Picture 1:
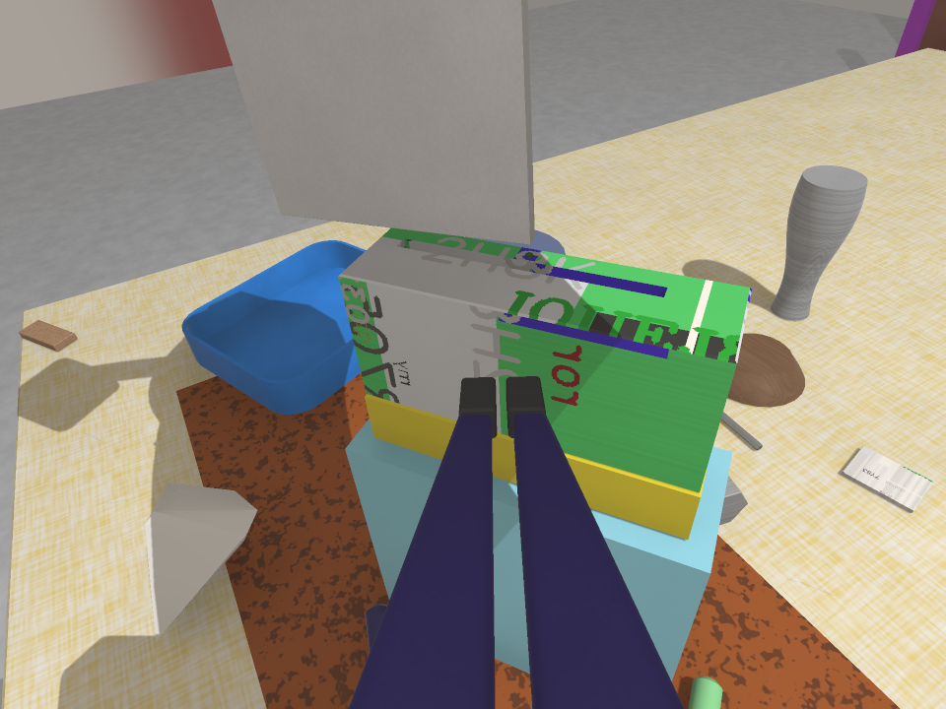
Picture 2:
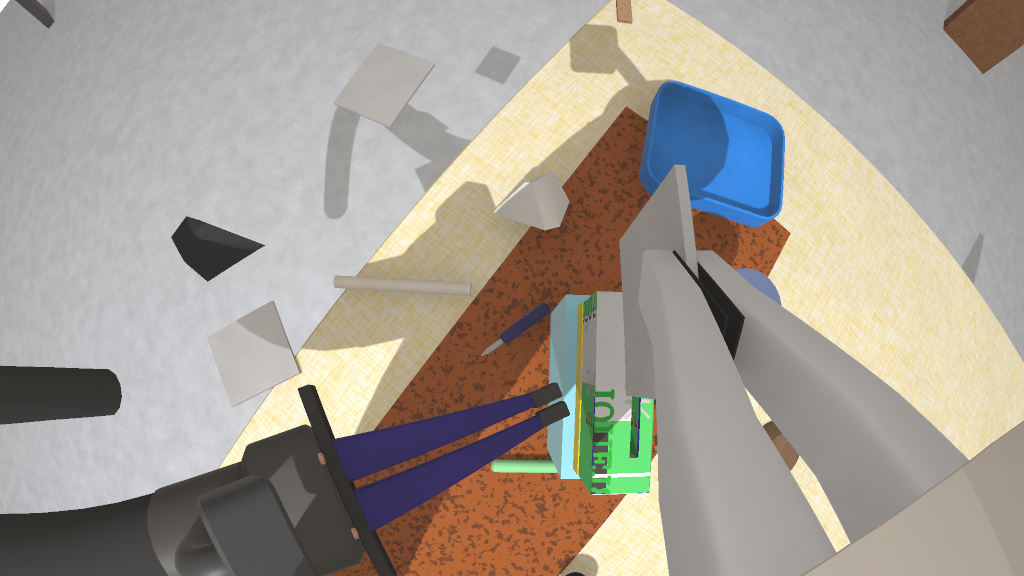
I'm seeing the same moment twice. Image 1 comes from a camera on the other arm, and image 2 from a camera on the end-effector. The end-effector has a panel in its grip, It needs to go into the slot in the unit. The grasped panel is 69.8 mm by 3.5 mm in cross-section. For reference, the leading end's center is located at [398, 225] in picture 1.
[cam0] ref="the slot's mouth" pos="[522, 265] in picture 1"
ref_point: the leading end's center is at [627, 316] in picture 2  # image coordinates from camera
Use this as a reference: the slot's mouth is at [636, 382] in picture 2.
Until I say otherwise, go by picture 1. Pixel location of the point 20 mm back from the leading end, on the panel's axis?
[383, 146]
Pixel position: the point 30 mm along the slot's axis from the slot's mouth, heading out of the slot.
[521, 147]
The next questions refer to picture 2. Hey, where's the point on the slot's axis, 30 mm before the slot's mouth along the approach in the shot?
[656, 385]
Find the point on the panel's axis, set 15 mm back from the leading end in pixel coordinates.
[635, 311]
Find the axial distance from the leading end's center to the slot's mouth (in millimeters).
9.8
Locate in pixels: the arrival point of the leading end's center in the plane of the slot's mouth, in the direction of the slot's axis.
[622, 318]
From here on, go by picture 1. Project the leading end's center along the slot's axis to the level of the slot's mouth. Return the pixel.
[404, 259]
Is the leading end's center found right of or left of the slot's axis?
left
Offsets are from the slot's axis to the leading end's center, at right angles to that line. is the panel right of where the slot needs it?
no
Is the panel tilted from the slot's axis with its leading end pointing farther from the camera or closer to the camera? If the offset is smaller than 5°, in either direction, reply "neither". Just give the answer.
neither
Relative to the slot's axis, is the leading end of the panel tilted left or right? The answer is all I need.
right
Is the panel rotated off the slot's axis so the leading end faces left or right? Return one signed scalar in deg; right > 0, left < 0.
2
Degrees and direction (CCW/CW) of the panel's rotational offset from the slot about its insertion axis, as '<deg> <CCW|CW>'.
2 CCW
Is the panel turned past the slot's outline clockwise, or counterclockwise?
counterclockwise
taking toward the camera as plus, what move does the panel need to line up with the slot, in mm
+7.4 mm
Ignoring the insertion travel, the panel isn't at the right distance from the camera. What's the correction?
Bring it closer to the camera.
